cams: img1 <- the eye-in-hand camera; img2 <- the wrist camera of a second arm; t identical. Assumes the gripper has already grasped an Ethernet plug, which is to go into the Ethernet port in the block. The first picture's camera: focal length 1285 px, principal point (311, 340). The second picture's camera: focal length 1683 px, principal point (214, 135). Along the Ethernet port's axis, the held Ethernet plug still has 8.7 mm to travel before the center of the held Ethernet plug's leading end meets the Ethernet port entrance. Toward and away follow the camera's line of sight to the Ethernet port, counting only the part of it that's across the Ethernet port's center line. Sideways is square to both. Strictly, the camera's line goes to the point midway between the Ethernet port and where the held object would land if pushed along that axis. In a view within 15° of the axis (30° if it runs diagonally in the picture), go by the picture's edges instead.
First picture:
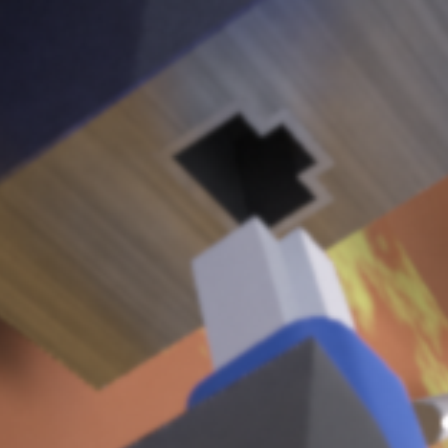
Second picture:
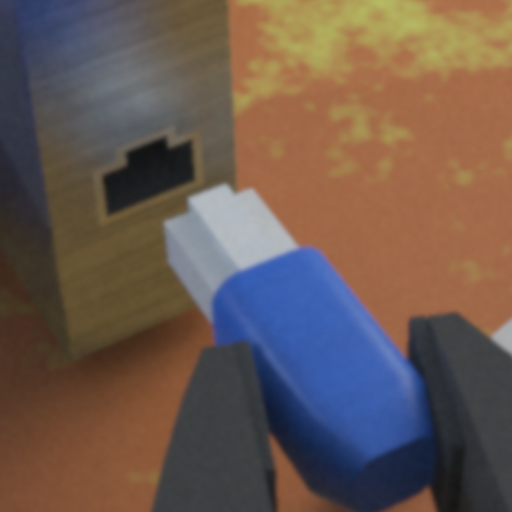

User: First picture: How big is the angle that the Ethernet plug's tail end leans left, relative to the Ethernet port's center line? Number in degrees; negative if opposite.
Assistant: -2
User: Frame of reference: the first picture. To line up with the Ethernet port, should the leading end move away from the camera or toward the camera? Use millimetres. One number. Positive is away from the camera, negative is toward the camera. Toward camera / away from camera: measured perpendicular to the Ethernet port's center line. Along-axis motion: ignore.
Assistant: -4.1
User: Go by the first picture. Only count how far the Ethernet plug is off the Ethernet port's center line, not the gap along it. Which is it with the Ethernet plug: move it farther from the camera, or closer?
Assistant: Move it closer to the camera, 4.1 mm.
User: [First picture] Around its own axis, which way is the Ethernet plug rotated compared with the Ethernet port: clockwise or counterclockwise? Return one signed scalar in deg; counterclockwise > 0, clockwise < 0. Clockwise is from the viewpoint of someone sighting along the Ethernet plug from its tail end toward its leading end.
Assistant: 0
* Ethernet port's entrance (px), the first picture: (246, 177)
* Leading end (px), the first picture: (263, 278)
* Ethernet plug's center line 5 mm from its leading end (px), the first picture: (273, 315)
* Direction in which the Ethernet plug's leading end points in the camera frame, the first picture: [-0.20, -0.65, 0.74]
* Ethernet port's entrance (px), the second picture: (149, 177)
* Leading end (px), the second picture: (209, 223)
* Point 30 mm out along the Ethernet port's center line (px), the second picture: (272, 342)
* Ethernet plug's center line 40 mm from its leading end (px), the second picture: (379, 455)
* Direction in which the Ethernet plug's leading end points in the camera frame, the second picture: [-0.44, -0.56, 0.70]
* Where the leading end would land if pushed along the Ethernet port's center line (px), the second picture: (175, 179)
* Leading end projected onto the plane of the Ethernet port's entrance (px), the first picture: (249, 214)
